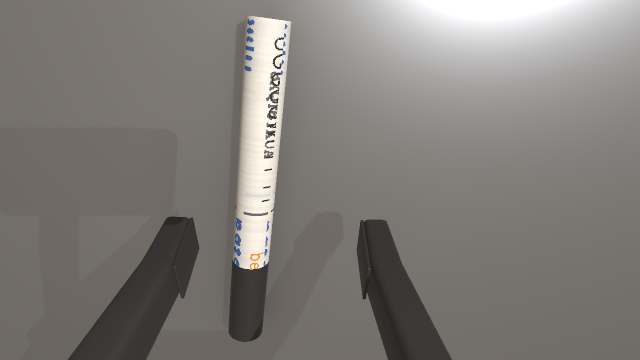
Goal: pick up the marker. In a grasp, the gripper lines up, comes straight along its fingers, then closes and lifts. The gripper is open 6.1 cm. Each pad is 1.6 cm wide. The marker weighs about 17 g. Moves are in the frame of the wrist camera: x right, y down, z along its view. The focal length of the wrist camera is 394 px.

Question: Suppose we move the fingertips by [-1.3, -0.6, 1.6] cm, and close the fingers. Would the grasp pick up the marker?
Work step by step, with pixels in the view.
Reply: Open fingertips: [177, 212] and [324, 214]
Their height above the table: 1.0 cm
Way in: clear.
The fingers overlap it by 0.8 cm from their tips.
Width at the pads: 1.5 cm
Once gripped, the pads press on it about 10° from head-on.
Weight: about 17 g
Center of mass: [255, 198]
The pads can hold that.
Answer: Yes.

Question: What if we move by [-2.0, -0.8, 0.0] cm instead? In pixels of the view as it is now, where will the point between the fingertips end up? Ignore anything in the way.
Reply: [224, 212]

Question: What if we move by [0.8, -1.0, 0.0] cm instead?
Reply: [299, 207]

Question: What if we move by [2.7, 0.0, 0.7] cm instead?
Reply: [348, 231]
